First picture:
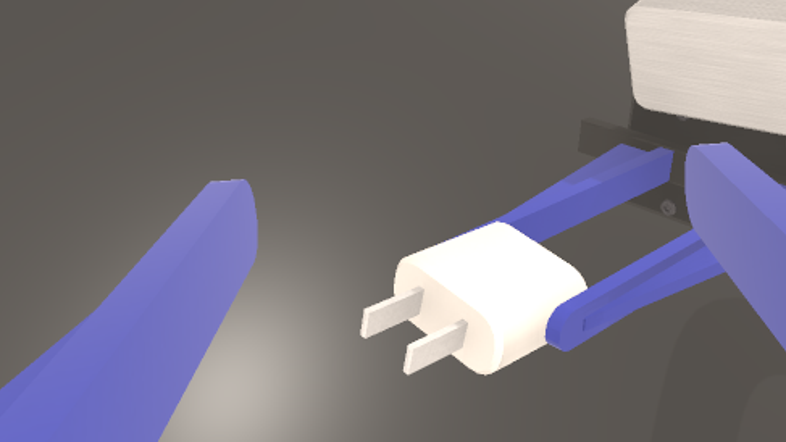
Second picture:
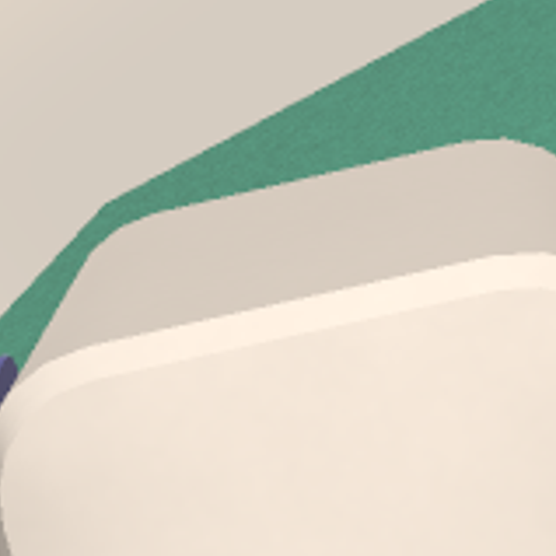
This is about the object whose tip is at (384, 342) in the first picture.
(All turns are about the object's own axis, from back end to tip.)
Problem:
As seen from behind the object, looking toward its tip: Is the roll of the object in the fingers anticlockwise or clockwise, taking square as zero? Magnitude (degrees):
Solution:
Anticlockwise, 9°
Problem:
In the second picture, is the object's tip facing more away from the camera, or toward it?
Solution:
Away
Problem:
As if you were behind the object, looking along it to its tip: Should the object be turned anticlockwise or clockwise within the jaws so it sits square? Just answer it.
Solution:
Clockwise
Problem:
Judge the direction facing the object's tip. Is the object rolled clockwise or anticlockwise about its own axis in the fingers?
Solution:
Clockwise
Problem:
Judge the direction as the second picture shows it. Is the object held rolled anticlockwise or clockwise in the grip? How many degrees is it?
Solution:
Anticlockwise, 9°
